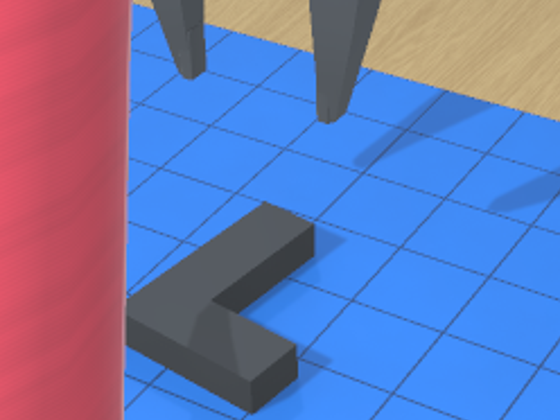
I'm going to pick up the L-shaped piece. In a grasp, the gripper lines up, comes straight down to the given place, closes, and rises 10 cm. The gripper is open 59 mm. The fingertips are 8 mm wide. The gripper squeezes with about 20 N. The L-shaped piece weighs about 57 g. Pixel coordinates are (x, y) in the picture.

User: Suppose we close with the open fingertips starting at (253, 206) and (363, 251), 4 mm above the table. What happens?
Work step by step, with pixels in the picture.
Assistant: Way in: clear.
Between the pads: nothing. They close 4 mm to the side of it.
Answer: The fingers miss it, and close on air.
